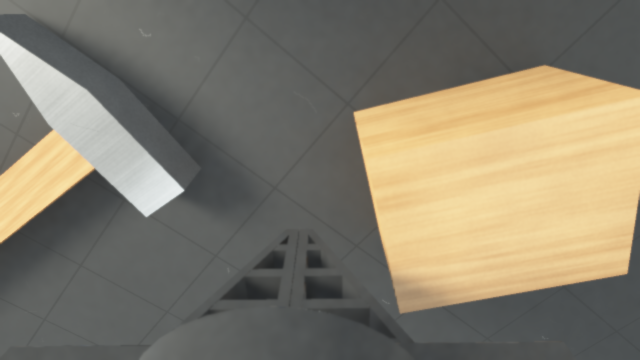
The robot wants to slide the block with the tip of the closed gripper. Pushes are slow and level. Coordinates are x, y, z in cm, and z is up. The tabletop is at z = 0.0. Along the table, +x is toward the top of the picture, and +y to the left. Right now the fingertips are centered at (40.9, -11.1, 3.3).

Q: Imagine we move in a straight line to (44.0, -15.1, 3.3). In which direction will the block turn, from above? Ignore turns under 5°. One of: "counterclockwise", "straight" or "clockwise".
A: clockwise
